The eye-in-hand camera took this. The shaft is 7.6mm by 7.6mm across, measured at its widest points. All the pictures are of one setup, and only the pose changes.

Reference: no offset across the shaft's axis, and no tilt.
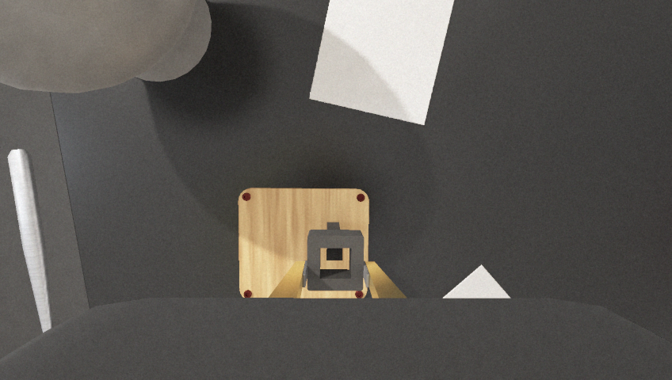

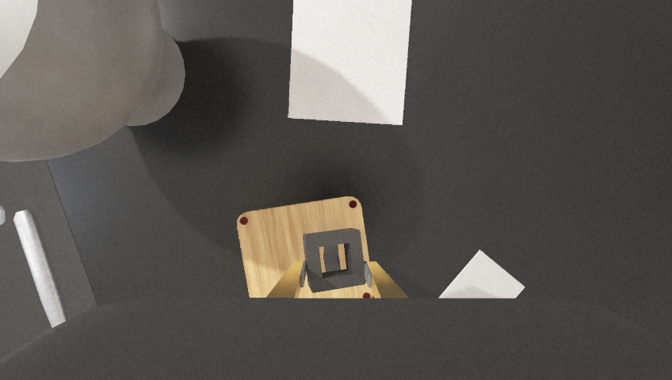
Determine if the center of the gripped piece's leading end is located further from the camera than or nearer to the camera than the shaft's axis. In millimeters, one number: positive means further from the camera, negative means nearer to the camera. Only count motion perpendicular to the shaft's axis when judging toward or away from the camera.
-7.0
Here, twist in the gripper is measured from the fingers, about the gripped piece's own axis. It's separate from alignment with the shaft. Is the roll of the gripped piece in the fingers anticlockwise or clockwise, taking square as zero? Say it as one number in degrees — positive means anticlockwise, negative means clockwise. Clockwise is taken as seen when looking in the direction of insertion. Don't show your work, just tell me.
7
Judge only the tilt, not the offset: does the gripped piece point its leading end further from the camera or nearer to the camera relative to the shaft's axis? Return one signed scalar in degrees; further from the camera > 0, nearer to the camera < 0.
8
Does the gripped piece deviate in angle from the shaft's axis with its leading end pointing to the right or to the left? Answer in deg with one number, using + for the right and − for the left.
-10
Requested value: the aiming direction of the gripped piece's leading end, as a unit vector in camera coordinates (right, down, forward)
[-0.19, 0.05, 0.98]

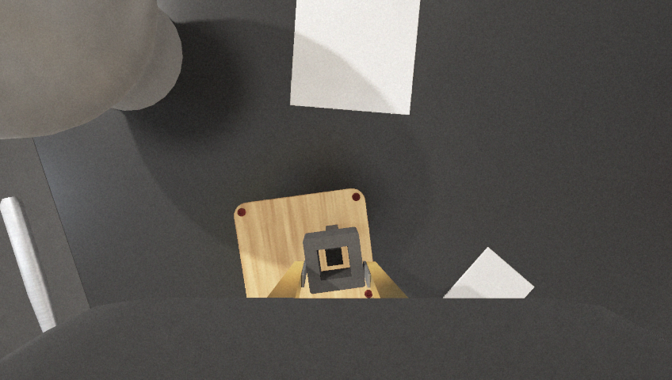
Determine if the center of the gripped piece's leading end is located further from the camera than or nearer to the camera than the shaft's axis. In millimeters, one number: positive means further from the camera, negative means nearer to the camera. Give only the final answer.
-1.5
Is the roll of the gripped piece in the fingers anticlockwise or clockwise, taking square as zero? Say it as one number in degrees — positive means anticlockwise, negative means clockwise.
8
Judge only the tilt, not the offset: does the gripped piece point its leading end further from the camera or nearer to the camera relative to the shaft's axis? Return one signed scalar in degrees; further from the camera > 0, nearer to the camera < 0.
0
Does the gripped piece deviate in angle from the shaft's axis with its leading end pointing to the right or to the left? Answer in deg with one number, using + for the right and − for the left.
0
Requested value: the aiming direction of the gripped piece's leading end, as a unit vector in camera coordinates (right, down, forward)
[-0.02, -0.09, 1.00]

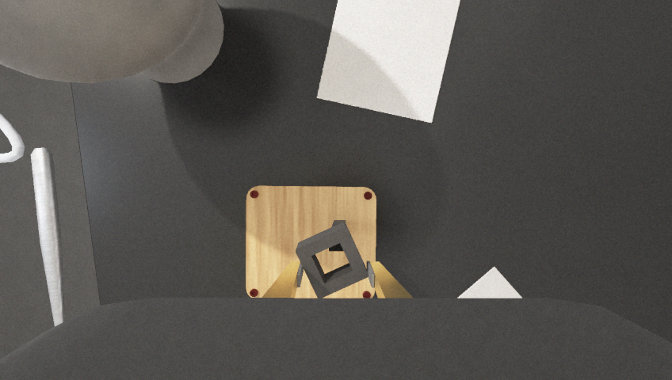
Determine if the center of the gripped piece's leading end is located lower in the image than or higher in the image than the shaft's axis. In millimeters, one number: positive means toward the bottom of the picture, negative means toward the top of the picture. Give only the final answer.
5.2
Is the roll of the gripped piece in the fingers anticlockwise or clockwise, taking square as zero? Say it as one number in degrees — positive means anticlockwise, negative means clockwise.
25
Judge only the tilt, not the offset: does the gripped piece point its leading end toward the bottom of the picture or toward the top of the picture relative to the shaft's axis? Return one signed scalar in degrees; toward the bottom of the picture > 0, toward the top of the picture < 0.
-3
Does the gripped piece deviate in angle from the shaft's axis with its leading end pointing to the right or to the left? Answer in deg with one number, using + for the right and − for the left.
-3
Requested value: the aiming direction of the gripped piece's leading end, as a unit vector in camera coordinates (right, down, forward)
[-0.02, -0.09, 1.00]

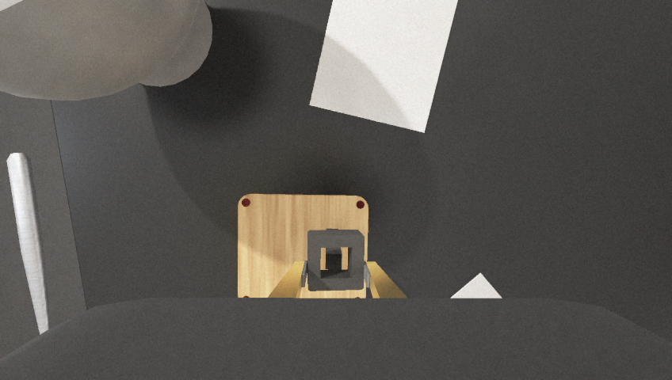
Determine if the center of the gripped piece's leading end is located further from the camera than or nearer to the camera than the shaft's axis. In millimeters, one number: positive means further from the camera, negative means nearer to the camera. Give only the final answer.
-4.1
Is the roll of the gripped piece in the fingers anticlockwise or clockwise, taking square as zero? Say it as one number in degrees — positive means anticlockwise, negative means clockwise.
0
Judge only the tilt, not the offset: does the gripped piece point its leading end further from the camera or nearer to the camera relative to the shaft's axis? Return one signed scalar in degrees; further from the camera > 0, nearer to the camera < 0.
1
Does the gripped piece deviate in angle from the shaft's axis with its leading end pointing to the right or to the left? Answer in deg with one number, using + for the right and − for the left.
-5
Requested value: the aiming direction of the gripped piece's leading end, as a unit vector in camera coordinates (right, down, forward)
[-0.10, -0.07, 0.99]

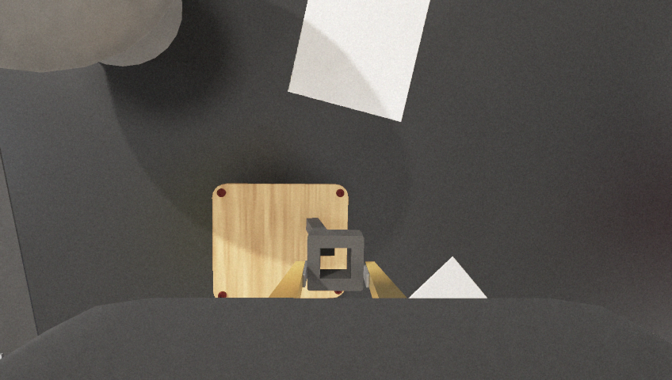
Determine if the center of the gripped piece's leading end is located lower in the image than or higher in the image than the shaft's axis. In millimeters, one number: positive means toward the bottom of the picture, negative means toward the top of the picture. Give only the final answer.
2.9
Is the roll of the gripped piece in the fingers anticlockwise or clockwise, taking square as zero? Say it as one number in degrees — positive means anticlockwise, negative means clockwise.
0
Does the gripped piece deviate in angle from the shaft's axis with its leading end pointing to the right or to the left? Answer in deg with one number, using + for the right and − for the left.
9
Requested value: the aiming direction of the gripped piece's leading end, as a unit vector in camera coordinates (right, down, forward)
[-0.02, -0.09, 1.00]

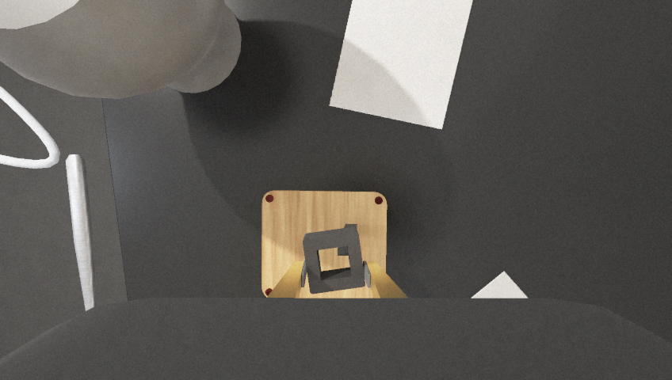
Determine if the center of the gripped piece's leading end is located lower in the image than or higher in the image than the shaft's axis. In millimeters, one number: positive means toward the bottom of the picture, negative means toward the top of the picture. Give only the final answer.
1.3
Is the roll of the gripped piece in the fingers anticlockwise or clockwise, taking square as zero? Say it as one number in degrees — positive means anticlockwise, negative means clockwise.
8
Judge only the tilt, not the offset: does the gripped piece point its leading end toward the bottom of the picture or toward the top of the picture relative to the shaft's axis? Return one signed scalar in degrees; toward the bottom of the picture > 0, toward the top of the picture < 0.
-3
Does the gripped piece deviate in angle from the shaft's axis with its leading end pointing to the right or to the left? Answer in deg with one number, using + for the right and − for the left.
-6
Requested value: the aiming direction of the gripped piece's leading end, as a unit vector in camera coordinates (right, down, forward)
[-0.02, -0.09, 1.00]

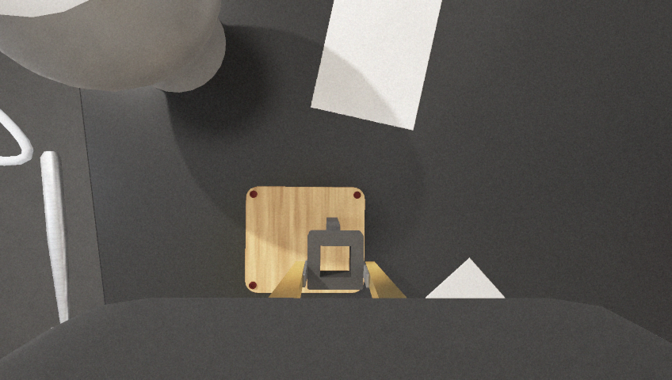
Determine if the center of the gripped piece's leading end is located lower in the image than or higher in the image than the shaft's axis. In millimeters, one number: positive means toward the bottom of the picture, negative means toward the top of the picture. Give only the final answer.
7.5
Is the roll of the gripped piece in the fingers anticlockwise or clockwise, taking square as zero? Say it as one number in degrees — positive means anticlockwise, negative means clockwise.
0
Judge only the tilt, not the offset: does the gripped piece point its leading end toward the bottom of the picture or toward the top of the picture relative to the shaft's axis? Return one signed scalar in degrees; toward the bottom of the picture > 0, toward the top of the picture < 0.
0
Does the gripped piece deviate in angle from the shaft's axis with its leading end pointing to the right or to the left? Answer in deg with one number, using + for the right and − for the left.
0
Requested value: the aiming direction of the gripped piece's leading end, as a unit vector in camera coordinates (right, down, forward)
[-0.02, 0.00, 1.00]
